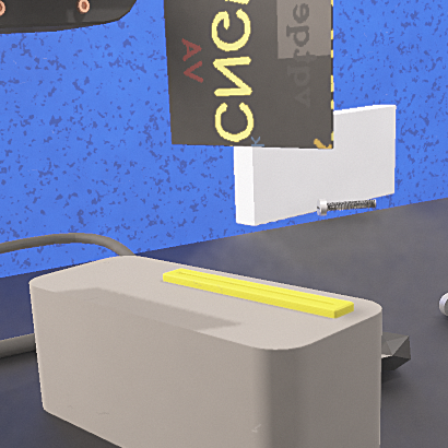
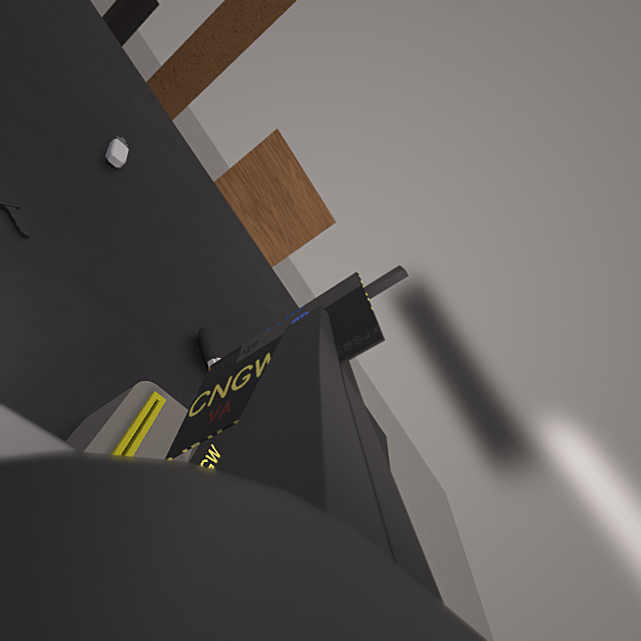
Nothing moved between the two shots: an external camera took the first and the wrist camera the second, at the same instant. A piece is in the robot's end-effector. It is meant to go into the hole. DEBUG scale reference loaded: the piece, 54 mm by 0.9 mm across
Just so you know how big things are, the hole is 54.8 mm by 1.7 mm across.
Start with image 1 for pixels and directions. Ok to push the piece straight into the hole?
Yes. It's lined up and straight, so push it straight in.

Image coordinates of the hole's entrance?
(249, 286)

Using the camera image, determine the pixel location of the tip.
(244, 146)

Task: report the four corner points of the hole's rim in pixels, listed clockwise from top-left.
(178, 272), (182, 271), (334, 302), (329, 303)

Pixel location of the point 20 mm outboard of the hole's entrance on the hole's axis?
(246, 214)

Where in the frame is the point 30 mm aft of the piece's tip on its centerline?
(240, 26)

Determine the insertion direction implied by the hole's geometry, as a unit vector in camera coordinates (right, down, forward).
[0.08, 0.96, 0.27]

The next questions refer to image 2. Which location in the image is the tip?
(191, 405)

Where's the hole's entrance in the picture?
(131, 442)

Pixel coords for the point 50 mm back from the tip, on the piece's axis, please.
(286, 347)

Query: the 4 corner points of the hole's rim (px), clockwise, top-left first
(156, 399), (159, 401), (96, 502), (92, 500)

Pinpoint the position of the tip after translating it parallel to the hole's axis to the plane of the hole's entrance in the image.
(131, 442)

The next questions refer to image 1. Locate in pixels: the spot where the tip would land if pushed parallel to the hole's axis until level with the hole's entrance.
(249, 286)
